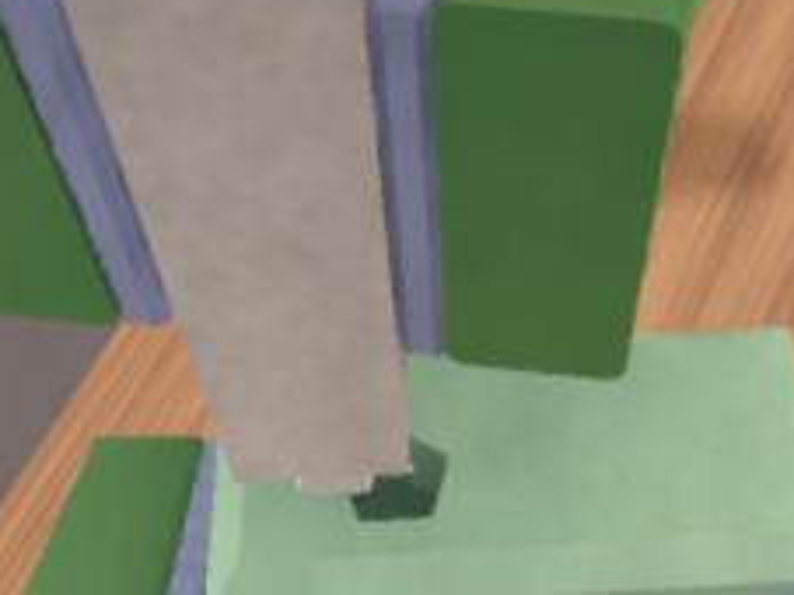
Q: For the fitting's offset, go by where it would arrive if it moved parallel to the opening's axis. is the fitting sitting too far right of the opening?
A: no
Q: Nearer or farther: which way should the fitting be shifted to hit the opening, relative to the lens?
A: Nearer
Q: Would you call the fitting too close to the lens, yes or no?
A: No
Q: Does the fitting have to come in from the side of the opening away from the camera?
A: Yes
